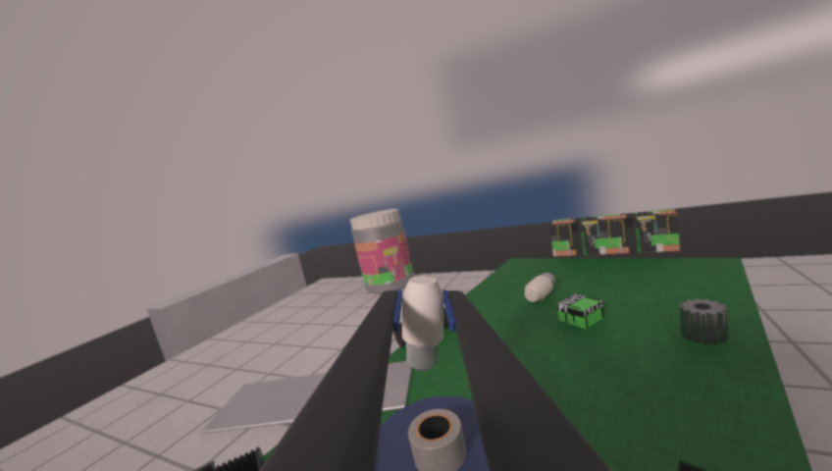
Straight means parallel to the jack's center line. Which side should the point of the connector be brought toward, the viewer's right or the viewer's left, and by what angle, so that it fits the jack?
The viewer's right, 12°

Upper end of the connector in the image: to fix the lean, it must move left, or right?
left

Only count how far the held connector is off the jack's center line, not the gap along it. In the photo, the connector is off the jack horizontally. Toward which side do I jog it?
The left side

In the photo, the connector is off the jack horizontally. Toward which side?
The right side

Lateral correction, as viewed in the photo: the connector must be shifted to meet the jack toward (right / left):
Left
